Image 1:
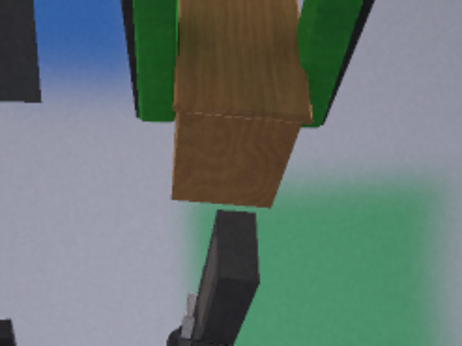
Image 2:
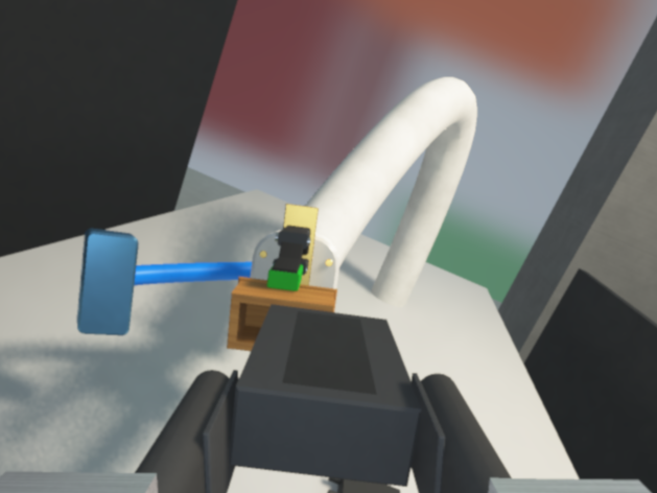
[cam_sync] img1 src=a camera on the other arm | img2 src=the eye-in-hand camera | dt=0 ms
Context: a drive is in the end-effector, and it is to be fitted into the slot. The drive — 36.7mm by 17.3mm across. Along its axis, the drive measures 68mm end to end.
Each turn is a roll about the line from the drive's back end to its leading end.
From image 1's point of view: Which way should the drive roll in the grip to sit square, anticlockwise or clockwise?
clockwise
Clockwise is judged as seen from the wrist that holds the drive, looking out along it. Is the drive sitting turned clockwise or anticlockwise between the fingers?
clockwise
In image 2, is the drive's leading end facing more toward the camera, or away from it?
away
